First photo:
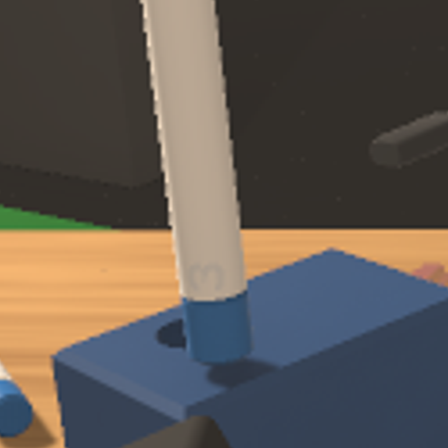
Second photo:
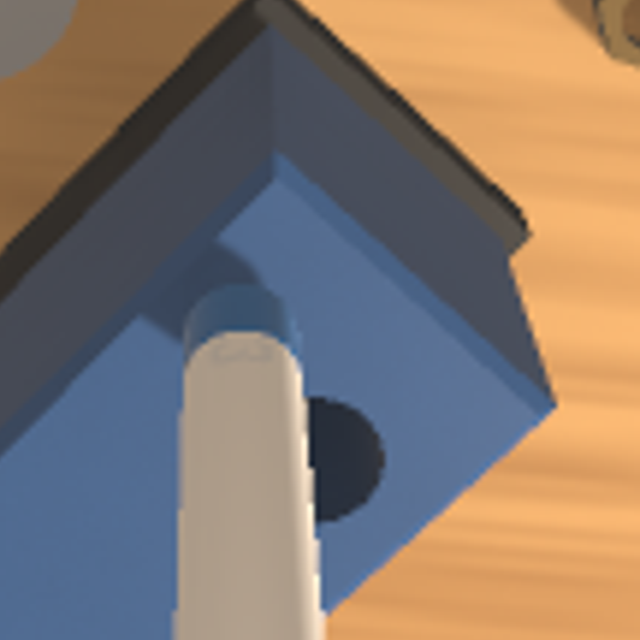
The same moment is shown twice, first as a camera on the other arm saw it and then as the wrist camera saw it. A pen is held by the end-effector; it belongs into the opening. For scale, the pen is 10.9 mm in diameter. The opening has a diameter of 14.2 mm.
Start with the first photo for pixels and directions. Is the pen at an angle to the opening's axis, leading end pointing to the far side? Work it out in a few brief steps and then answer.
If it were straight, the pen would be seen about 67° from end-on
It's seen about 69° from end-on
Its back end leans 69 - 67 = 2° to the far side, so its leading end points to the near side
Final answer: no
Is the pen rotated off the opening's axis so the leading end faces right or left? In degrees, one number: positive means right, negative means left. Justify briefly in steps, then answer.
Leading end at (221, 355)
50 mm back along its center line: (184, 55)
If it were straight, that would be at (186, 58)
The difference has a component of 1.3 px left
At about 6.53 px/mm, that's 1.3 / 6.53 = 0.2 mm
Its back end leans asin(0.2 / 50) = 0° that way
Final answer: 0
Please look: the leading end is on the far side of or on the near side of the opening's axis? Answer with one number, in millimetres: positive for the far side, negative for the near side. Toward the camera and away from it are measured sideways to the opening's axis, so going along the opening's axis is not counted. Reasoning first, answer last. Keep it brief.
The first photo: leading end at (221, 355), opening at (196, 331)
The second photo: leading end at (241, 331), opening at (314, 461)
Let g be the gap along the axis, d the offset away from the first photo's camera, and s the offset to the right in the first photo
s ≈ 3.7 mm
In the first photo it looks -4.4 mm out along the axis: 0.92 g + 0.38 d = -4.4
In the second photo it looks -13.1 mm out along the axis: 0.44 g + 0.89 d + 0.14 s = -13.1
Solving: g = 1.9 mm, d = -16.3 mm
Final answer: -16.3
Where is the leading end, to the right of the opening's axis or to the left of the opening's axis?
right
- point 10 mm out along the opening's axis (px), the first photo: (189, 278)
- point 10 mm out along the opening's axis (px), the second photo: (317, 507)
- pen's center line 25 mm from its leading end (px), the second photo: (244, 454)
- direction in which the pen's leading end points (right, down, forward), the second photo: [0.00, -0.47, 0.88]
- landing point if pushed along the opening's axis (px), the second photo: (241, 322)
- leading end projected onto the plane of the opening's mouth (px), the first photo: (223, 367)
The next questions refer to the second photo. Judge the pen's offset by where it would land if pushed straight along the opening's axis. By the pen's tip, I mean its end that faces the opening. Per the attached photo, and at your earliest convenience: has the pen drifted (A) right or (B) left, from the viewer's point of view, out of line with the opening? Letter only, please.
B
